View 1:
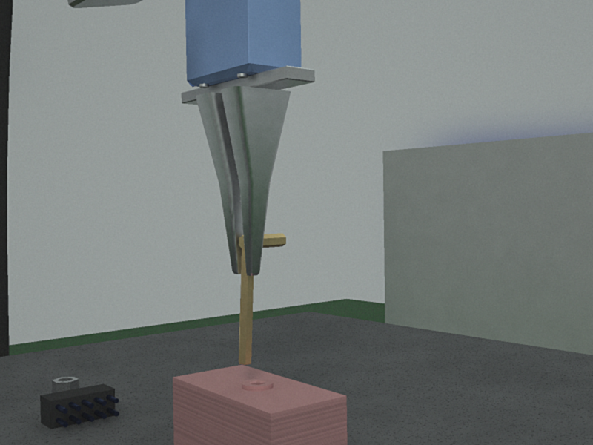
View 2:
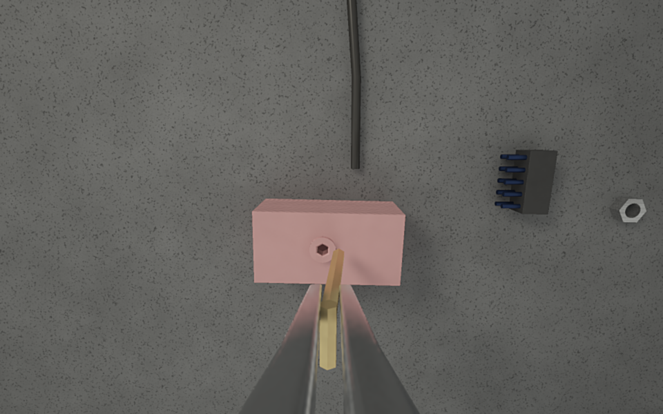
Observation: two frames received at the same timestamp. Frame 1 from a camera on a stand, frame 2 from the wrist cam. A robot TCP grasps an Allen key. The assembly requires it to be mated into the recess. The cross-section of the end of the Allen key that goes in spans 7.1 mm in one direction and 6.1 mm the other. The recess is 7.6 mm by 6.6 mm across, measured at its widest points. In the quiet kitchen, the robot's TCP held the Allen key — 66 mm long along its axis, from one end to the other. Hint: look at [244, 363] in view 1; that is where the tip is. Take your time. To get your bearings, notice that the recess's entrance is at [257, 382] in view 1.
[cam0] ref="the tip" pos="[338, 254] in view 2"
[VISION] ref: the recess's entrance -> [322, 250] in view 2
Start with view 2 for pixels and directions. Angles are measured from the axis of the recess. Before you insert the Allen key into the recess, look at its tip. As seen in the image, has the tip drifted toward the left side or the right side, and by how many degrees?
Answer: The right side, 5 degrees
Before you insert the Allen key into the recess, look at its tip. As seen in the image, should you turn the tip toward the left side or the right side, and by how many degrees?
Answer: The left side, 5 degrees
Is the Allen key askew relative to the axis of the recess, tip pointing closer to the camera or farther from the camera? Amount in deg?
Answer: 0°
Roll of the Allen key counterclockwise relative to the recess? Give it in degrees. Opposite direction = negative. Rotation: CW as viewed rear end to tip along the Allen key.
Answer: +1
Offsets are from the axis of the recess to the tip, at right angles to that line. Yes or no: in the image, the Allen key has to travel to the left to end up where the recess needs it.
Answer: Yes
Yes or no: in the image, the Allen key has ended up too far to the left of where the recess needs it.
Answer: No
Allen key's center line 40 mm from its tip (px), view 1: [247, 285]
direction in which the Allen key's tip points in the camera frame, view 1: [-0.03, 1.00, 0.09]
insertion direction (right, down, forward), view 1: [0.02, 1.00, 0.03]
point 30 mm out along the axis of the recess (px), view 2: [320, 271]
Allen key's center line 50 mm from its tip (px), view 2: [331, 297]
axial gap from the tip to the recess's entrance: 0.8 cm
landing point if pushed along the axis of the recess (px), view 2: [338, 248]
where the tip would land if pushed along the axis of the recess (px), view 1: [245, 379]
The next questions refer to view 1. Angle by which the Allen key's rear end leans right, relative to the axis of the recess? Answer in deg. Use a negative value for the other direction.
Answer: +3
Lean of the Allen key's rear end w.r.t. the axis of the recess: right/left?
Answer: right
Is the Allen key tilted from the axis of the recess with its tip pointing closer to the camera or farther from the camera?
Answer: farther
